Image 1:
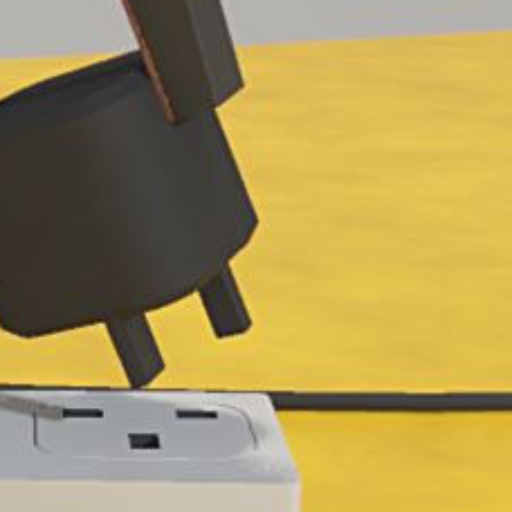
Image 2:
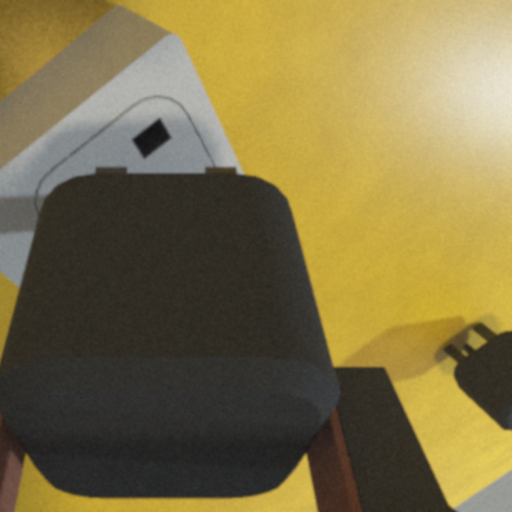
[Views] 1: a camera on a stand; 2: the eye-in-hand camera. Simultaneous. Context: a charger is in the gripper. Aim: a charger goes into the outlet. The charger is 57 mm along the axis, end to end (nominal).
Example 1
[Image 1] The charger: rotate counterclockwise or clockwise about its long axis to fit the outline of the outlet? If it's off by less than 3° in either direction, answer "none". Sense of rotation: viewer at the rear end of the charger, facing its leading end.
counterclockwise
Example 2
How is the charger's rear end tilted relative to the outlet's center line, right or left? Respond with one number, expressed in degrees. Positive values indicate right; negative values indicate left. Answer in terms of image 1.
-21.5
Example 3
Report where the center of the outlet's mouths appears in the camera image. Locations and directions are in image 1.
(142, 428)
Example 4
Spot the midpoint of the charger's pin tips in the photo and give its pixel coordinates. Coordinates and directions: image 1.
(165, 363)
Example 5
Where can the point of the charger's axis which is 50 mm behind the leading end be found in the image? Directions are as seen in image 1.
(68, 122)
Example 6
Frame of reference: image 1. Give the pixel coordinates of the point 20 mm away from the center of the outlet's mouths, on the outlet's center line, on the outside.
(143, 328)
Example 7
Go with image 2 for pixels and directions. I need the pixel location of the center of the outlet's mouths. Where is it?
(134, 198)
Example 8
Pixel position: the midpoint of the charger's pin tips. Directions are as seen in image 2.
(166, 212)
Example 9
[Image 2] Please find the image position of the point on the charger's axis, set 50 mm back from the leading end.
(166, 417)
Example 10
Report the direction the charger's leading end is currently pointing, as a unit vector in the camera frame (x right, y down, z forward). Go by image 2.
[0.00, -0.80, 0.60]
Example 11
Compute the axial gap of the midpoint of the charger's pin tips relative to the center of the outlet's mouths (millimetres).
13.0 mm
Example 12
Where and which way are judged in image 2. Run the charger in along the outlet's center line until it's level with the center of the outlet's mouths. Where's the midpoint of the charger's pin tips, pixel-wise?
(148, 187)
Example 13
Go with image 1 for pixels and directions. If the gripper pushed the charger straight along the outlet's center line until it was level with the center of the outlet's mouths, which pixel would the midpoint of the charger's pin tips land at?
(164, 428)
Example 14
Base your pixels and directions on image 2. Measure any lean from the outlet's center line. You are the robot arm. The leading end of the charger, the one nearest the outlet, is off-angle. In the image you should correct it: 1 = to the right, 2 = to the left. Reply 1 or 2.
2
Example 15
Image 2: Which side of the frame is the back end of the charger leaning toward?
Left
